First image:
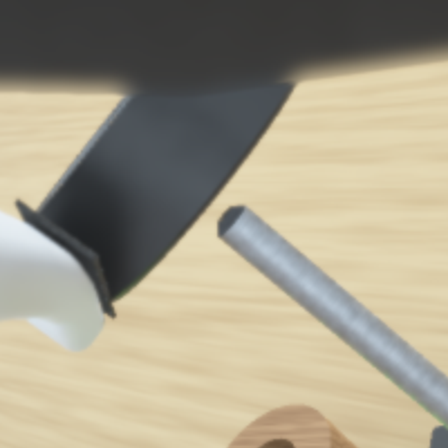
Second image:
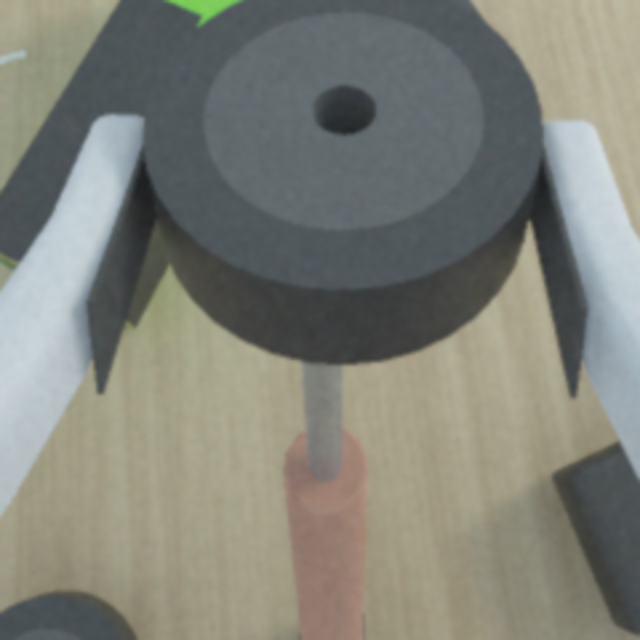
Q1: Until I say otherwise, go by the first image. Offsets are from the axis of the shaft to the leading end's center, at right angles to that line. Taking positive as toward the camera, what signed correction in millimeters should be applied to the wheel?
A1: +5 mm
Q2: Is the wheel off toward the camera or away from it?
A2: away
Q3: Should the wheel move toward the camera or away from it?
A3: toward
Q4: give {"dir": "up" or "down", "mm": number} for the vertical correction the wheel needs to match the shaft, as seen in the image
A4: {"dir": "down", "mm": 2}
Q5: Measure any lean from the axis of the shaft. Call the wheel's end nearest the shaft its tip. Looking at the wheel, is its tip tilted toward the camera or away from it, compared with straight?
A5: toward
